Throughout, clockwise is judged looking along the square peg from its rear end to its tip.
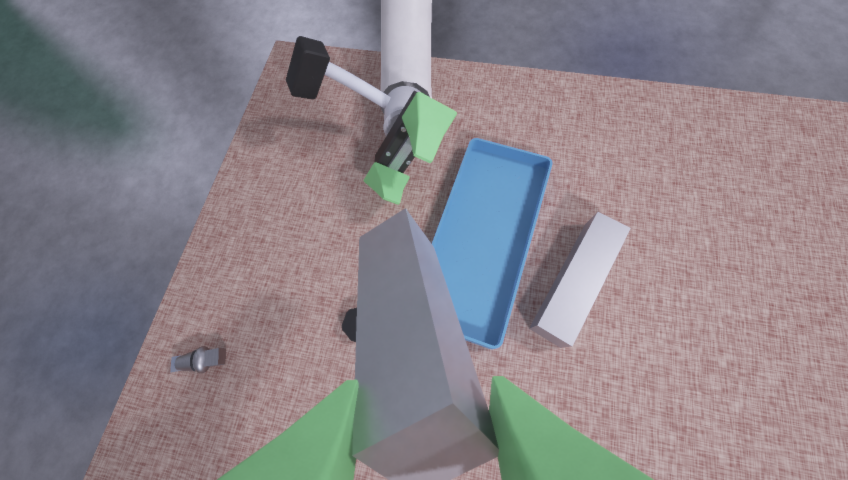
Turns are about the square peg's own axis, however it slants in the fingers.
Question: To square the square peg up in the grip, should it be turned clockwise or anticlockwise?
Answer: Clockwise
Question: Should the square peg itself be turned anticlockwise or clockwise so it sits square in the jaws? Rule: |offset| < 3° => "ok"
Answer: Clockwise
